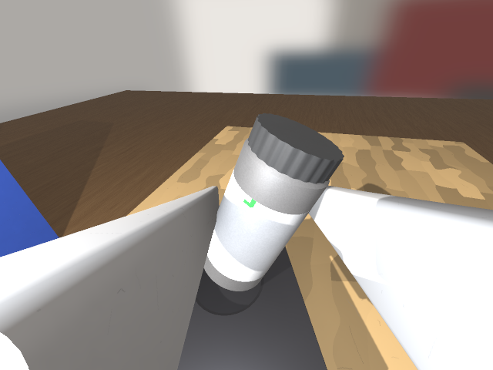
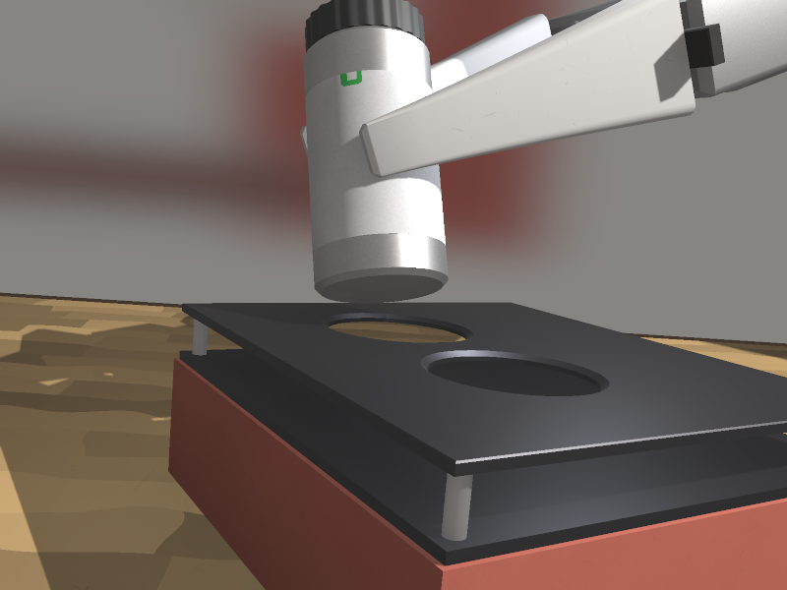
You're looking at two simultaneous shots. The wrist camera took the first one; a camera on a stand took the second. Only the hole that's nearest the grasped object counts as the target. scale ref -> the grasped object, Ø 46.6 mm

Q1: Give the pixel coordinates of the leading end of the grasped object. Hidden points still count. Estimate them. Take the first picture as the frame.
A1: (233, 260)
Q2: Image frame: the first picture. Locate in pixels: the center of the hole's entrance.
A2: (227, 277)
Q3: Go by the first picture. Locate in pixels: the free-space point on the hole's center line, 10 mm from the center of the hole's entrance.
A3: (226, 268)
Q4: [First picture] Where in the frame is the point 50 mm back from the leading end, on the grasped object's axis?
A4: (259, 211)
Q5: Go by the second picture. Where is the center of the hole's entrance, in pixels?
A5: (397, 326)
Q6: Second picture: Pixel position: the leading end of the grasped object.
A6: (381, 289)
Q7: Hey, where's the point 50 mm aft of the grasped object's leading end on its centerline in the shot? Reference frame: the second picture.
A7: (372, 154)
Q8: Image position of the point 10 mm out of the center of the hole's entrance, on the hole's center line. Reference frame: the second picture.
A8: (400, 298)
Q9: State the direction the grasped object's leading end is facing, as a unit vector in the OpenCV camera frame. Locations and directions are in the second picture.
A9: [0.07, 0.97, -0.22]
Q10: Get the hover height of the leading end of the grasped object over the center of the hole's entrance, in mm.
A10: 12 mm
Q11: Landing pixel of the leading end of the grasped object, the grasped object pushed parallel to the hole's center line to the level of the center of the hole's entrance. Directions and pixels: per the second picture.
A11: (379, 324)
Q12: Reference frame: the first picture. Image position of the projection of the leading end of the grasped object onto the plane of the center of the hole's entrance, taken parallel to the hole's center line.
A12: (234, 270)
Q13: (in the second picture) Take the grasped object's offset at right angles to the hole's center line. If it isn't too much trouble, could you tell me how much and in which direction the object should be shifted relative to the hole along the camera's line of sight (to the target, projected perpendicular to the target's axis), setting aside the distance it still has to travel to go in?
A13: 2 mm toward the camera
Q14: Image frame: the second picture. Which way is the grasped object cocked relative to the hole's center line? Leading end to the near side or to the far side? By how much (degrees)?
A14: Near side, 21 deg
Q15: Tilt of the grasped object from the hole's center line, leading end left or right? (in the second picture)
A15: Right
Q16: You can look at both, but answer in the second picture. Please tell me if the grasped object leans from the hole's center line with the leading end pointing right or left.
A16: Right
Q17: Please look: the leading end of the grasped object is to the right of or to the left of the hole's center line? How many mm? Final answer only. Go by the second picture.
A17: Left, 6 mm
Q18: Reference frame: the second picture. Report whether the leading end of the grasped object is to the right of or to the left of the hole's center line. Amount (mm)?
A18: Left, 6 mm
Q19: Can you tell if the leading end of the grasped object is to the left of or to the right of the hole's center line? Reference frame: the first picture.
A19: Right
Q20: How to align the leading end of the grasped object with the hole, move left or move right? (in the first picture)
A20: Left
